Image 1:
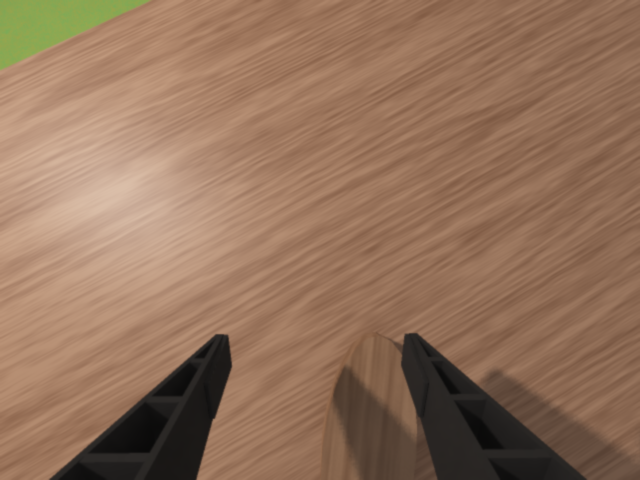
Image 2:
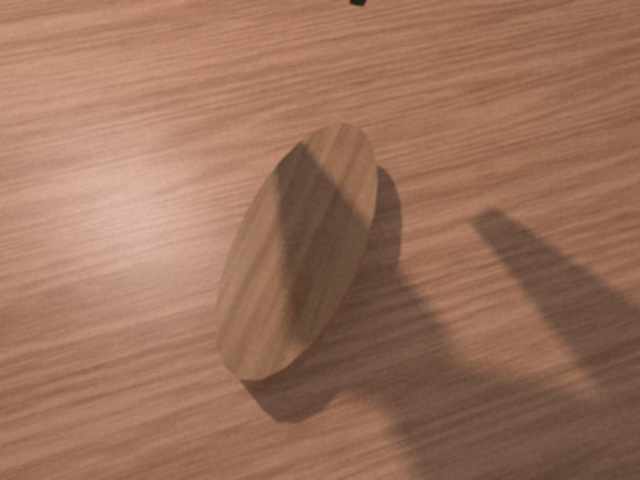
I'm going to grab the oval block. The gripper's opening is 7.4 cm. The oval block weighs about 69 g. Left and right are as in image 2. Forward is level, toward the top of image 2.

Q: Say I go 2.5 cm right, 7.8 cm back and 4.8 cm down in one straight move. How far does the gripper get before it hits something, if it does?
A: All the way
